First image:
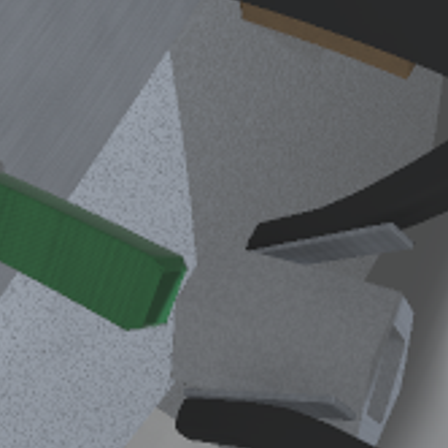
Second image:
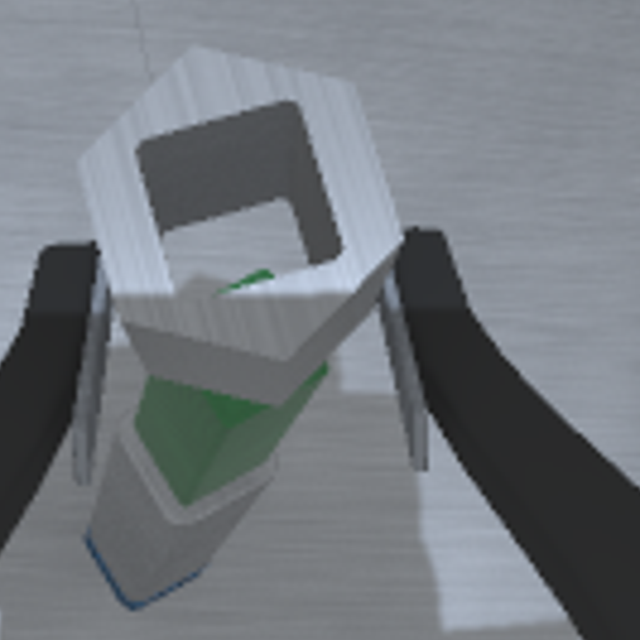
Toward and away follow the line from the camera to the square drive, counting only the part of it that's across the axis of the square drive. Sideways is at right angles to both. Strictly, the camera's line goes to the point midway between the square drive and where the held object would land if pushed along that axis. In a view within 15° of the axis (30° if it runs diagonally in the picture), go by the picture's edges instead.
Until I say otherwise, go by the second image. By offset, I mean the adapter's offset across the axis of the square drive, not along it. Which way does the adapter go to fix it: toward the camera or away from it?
Toward the camera, 3.2 mm.
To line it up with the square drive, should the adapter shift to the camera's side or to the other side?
the camera's side
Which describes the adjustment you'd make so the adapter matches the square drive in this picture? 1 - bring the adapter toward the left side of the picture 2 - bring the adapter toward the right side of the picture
2
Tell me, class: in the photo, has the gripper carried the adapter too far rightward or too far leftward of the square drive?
It has carried it too far leftward.
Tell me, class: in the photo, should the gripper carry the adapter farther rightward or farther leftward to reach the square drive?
It should carry it farther rightward.
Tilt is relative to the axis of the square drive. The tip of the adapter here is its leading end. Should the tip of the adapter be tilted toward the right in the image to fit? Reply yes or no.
no
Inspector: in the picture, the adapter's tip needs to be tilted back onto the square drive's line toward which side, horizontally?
Left
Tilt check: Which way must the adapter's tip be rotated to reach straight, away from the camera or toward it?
The tip must be rotated 12° toward the camera.
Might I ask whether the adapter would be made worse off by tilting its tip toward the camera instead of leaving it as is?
No
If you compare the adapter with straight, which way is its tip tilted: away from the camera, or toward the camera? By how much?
Away from the camera, 12 degrees
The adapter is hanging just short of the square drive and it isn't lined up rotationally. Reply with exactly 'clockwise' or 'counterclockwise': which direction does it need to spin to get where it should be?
counterclockwise
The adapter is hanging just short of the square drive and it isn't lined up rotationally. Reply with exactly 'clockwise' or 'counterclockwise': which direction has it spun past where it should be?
clockwise
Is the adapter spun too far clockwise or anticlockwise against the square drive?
clockwise
